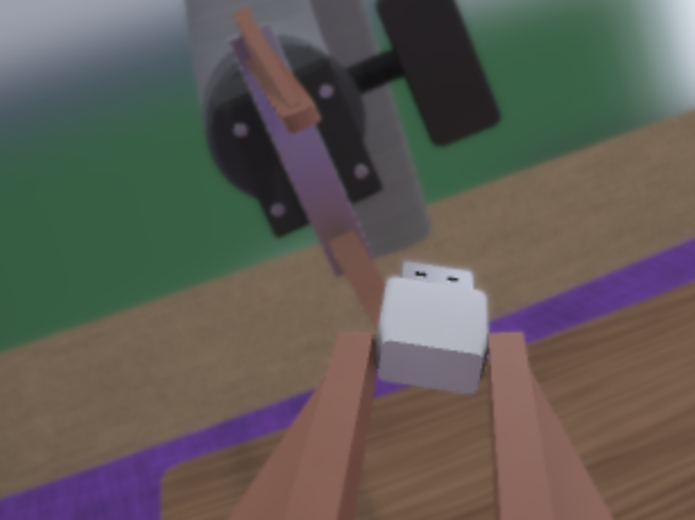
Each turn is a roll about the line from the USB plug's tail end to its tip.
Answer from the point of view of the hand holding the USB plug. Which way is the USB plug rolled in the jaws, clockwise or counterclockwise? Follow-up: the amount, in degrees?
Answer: clockwise, 10°
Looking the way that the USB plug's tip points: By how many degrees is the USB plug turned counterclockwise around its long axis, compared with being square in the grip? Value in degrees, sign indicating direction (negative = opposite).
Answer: -10
